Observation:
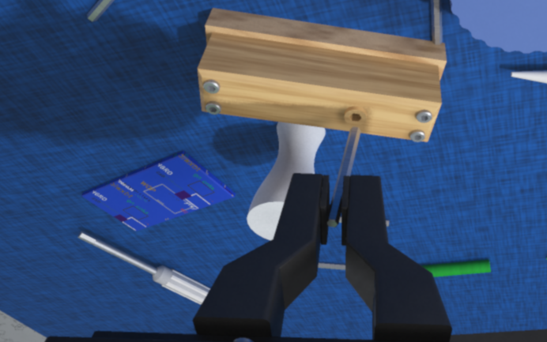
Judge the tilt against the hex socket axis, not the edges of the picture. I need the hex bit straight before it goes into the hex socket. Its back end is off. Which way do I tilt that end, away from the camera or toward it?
Away from the camera.

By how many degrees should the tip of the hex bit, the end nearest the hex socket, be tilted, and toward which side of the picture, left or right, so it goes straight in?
6° to the left

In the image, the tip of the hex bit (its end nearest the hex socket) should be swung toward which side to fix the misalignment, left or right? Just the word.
left
